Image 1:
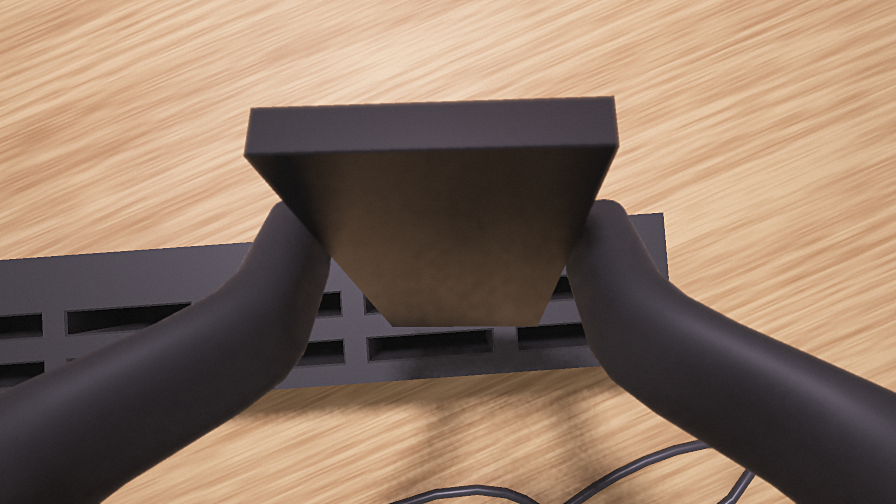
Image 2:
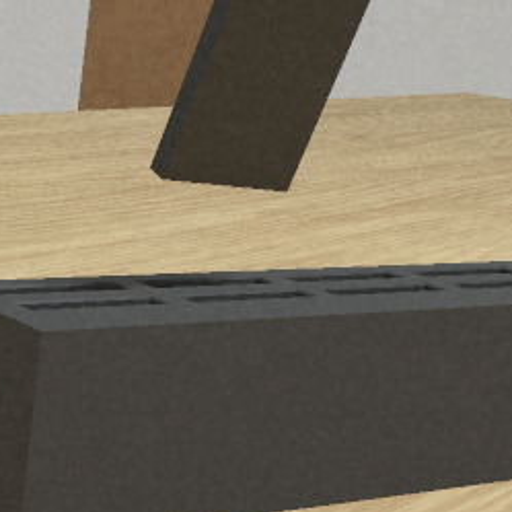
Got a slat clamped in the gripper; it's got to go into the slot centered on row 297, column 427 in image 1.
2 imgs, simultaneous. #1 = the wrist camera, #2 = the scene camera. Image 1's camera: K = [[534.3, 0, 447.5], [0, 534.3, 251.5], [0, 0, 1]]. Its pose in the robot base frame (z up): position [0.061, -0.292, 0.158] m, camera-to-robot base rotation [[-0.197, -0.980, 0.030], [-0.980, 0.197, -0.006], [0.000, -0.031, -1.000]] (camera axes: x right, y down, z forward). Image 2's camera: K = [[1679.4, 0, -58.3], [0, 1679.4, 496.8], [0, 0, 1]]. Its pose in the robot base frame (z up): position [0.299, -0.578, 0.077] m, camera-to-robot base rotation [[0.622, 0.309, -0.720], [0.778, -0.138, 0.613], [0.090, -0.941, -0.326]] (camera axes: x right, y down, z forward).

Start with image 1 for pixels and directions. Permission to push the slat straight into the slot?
Not yet. Tilt the slat's tail end 4° right and 17° down in the image, pivoting on its tip. Turn it 4° counterclockwise, as seen from its tail end. Move the slat 9.9 mm left and 3.0 mm up in the image. Then slide it straight in.

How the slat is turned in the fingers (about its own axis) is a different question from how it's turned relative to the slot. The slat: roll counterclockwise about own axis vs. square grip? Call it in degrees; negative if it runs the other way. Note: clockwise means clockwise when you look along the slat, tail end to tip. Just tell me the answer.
-1

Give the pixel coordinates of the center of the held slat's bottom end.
(464, 315)

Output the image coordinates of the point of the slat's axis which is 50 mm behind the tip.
(451, 247)

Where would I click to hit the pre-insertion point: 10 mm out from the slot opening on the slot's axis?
(426, 299)

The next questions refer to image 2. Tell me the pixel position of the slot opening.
(246, 295)

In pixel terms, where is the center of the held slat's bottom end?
(219, 180)

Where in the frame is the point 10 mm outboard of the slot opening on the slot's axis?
(253, 251)

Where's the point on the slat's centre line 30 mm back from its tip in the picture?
(272, 52)

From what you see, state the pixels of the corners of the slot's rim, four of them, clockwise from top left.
(175, 294), (295, 289), (315, 295), (194, 301)

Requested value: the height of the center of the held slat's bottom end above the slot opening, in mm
25.3 mm

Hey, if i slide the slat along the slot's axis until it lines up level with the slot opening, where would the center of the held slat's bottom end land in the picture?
(203, 293)

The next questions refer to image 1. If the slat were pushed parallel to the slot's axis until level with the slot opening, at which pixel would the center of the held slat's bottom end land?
(461, 308)

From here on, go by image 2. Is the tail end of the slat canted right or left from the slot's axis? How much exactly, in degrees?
right, 14°

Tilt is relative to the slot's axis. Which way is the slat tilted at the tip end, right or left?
Left

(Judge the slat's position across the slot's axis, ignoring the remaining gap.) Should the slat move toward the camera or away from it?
away
